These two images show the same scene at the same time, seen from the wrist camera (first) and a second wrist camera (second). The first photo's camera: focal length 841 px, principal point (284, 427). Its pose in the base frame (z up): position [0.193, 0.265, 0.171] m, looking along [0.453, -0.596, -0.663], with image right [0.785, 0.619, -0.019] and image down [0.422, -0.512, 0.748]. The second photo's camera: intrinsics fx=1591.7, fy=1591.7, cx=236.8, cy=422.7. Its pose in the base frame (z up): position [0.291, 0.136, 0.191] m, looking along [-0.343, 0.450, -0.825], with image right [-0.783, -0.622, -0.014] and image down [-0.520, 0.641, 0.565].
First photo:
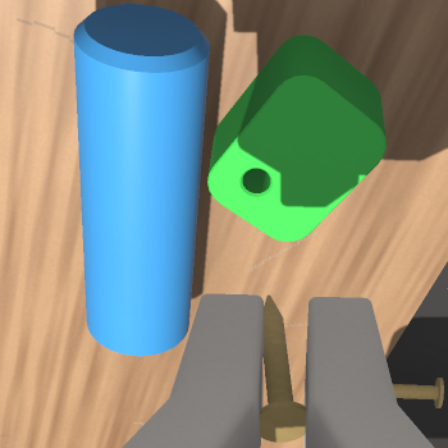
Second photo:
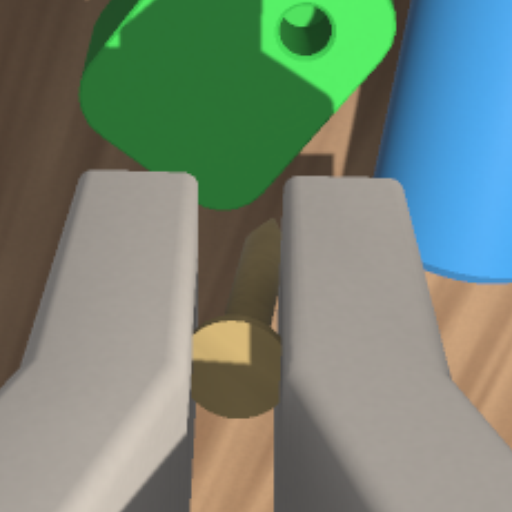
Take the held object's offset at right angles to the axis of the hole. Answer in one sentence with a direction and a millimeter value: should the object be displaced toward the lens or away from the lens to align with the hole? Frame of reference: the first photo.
It should be displaced 3.4 mm away from the lens.

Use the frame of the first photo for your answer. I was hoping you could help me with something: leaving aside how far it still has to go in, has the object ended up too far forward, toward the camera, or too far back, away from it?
forward

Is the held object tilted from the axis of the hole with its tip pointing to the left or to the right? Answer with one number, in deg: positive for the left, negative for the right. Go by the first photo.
+6

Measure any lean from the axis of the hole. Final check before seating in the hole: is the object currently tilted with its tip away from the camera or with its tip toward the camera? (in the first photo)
It is tilted with its tip 3° toward the camera.

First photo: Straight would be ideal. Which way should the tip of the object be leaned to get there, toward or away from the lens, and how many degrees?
Away from the lens, 3°
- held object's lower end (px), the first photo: (268, 296)
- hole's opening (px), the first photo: (256, 182)
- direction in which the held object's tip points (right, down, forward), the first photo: [-0.09, -0.78, 0.62]
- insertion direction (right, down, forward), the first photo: [0.02, -0.75, 0.66]
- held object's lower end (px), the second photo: (272, 220)
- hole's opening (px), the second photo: (305, 32)
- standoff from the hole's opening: 40.3 mm
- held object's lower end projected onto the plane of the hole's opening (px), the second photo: (271, 58)
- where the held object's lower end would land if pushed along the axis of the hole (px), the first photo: (275, 169)

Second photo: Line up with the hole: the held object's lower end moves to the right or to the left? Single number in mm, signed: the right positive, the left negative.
+4.0

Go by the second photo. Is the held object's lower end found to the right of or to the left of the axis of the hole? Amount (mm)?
4.0 mm left
